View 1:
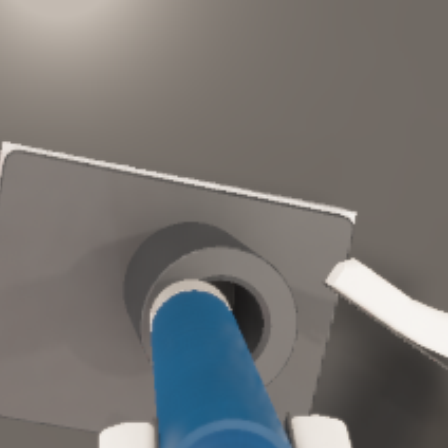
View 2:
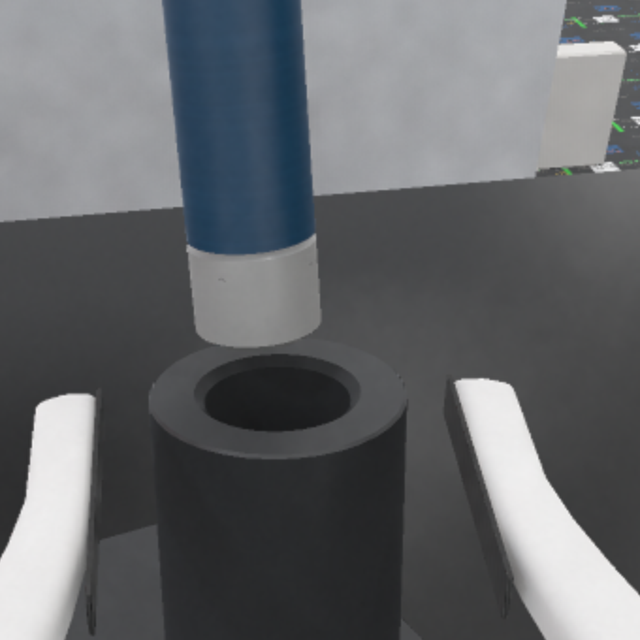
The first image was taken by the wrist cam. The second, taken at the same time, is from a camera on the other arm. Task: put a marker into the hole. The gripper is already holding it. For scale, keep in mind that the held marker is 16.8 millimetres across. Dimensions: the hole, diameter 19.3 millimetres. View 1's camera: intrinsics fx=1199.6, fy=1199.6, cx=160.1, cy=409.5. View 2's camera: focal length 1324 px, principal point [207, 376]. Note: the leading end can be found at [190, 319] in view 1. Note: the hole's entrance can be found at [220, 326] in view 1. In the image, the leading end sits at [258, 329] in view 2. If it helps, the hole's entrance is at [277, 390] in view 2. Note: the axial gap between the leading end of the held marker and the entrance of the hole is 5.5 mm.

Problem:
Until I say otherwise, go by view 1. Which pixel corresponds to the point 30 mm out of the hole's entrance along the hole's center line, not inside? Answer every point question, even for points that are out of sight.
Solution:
[244, 356]
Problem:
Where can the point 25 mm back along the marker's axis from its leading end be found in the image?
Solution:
[196, 344]
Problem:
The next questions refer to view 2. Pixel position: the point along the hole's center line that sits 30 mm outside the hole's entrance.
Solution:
[272, 171]
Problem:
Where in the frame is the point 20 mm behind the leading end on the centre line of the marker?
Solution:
[246, 185]
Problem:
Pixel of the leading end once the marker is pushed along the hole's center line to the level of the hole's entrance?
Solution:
[259, 366]
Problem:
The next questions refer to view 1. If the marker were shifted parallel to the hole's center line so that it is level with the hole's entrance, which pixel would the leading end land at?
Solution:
[187, 314]
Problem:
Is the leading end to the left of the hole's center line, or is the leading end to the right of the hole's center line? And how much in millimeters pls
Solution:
7.1 mm left
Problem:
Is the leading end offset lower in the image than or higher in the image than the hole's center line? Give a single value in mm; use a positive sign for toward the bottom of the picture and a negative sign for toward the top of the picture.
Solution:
-2.6
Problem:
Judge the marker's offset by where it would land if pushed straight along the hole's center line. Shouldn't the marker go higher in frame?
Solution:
No
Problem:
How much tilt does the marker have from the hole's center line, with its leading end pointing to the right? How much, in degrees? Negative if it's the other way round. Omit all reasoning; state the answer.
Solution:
4.6
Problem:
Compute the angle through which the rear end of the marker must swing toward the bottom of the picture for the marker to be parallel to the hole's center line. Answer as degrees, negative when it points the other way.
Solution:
-0.4
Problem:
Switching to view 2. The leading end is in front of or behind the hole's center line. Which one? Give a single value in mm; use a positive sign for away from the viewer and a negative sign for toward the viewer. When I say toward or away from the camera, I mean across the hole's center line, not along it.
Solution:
7.2
